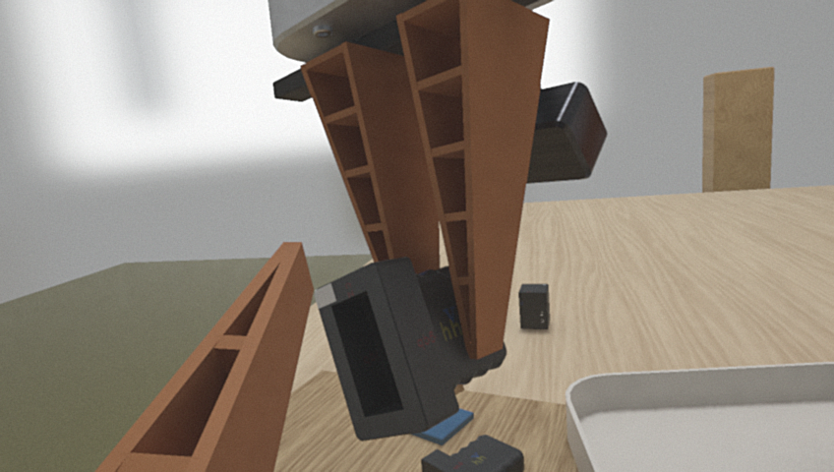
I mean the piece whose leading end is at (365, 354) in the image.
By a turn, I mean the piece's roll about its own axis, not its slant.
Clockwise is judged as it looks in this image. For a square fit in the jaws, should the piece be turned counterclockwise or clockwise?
clockwise

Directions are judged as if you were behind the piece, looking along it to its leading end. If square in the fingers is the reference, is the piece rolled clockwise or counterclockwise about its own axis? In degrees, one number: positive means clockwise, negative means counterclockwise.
15.3
